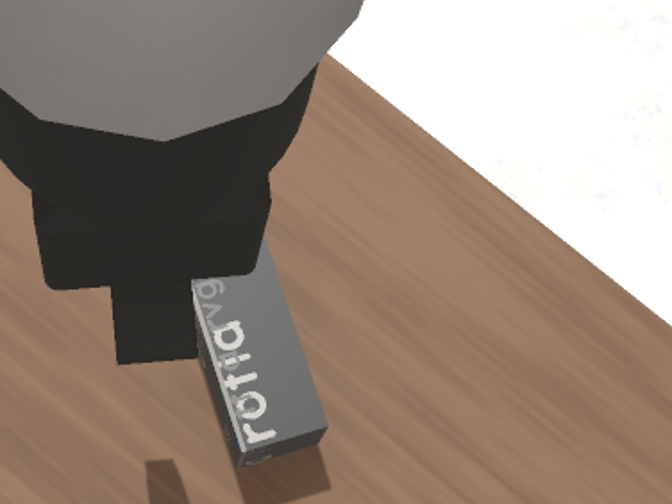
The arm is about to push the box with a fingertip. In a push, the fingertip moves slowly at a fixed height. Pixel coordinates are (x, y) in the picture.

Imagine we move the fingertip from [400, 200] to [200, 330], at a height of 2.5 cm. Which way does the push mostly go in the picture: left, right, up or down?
left

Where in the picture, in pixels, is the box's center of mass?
[250, 354]

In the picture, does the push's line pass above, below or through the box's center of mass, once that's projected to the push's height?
Above it

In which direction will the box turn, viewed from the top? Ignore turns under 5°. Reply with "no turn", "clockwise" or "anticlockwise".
anticlockwise
